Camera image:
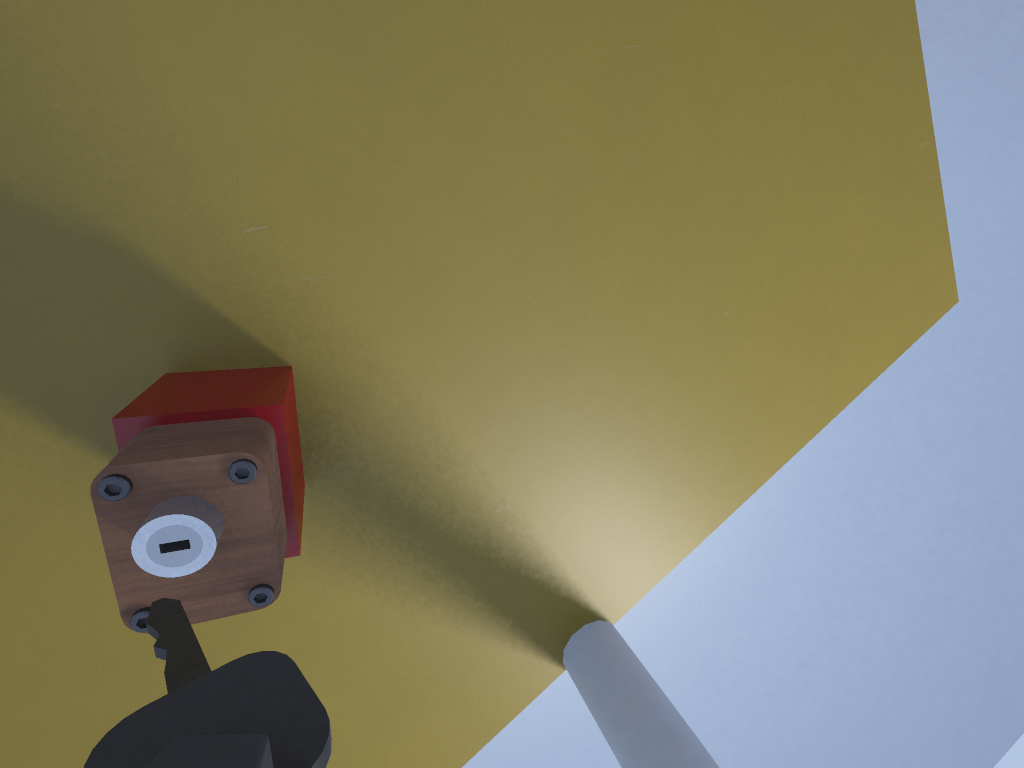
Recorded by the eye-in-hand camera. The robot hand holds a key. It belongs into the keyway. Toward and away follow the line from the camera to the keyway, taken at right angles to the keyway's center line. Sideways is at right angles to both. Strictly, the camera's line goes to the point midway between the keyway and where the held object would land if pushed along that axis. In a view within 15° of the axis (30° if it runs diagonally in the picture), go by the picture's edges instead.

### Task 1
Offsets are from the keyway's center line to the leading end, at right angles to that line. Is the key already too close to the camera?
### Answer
Yes
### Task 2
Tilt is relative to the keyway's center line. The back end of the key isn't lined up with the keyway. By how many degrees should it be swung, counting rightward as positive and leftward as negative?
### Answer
-20°
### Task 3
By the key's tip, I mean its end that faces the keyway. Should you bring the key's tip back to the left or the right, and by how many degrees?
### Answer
The right, 20°
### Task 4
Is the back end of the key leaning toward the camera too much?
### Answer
Yes
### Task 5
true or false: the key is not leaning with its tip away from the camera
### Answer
false
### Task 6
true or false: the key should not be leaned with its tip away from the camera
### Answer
true
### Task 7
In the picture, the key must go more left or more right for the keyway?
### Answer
More left
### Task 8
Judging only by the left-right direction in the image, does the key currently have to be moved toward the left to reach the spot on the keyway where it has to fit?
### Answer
Yes
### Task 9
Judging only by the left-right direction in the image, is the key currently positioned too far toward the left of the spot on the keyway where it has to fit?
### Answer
No
